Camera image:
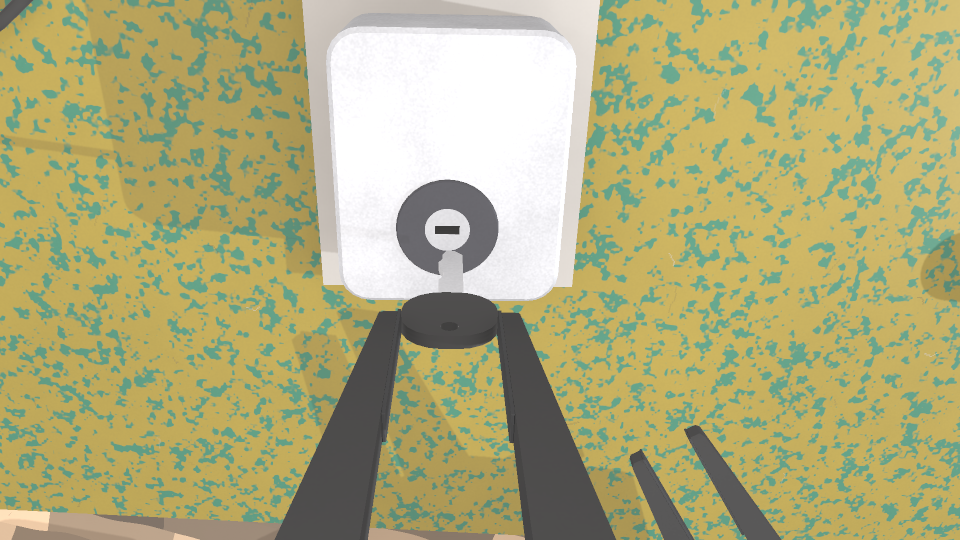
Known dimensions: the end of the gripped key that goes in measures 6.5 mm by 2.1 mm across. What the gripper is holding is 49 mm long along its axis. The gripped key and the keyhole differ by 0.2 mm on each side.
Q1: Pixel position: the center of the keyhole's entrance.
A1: (447, 230)
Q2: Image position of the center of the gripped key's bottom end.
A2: (450, 254)
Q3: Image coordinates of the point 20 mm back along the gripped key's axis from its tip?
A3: (449, 284)
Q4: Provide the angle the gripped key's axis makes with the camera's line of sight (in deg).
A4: 22.0
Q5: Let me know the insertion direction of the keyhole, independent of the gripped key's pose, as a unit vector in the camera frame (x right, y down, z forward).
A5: [-0.02, -0.44, 0.90]
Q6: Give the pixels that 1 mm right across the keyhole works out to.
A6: 3.6
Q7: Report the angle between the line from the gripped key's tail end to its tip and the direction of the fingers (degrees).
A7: 0.0
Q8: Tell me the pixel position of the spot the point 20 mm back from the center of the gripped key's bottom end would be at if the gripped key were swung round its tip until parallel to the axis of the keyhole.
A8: (450, 287)
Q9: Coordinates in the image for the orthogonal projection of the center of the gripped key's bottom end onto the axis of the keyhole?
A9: (447, 239)
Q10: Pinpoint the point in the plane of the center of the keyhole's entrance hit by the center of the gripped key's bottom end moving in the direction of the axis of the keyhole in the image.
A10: (450, 245)
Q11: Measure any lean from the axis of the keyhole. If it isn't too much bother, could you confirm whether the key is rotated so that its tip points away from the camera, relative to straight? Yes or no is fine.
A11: Yes
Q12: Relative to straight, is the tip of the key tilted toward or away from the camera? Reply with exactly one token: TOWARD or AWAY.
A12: AWAY
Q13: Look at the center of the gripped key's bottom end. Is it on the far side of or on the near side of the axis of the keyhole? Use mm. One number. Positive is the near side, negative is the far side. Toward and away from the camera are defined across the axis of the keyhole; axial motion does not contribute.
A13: -4.5
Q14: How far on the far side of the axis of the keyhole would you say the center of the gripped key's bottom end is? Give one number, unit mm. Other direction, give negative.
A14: 4.5
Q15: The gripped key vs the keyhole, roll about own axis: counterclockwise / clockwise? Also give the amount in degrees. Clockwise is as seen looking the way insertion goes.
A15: 0.0 deg
